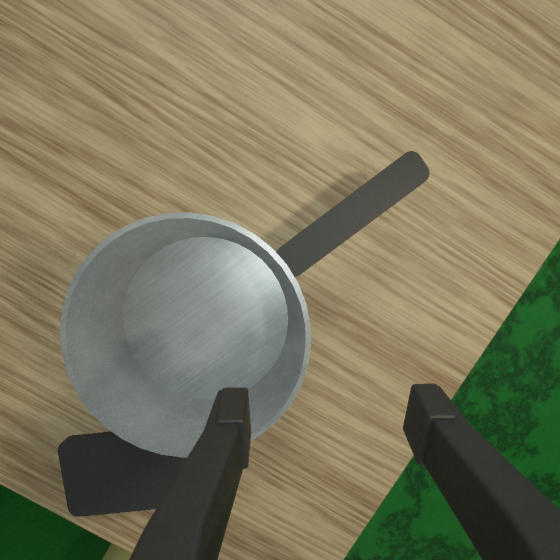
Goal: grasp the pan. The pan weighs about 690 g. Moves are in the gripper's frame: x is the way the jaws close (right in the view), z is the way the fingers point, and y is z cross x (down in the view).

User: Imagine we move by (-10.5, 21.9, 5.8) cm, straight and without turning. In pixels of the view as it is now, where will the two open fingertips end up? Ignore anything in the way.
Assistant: (141, 552) and (213, 550)

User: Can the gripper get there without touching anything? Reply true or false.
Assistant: true

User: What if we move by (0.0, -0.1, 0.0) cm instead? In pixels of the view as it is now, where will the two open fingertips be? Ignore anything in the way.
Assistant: (249, 409) and (406, 406)
